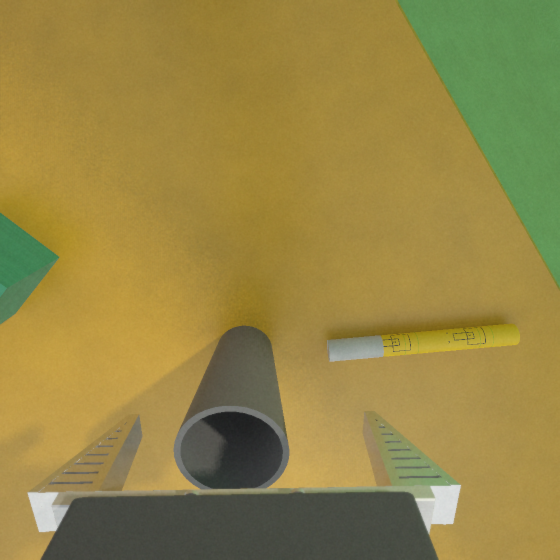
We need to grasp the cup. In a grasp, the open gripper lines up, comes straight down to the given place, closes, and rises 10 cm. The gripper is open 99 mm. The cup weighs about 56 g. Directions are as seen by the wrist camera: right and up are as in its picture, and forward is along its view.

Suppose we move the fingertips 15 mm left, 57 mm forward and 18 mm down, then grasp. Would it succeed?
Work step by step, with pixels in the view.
Open fingertips: (148, 421) and (317, 418)
Their height above the table: 80 mm
Way in: clear.
The fingers overlap it by 26 mm from their tips.
Width at the pads: 60 mm
Once gripped, the pads press on it head-on.
Weight: about 56 g
Center of mass: (239, 391), 2 mm horizontally from the middle of where it's gripped
The pads can hold that.
Answer: Yes
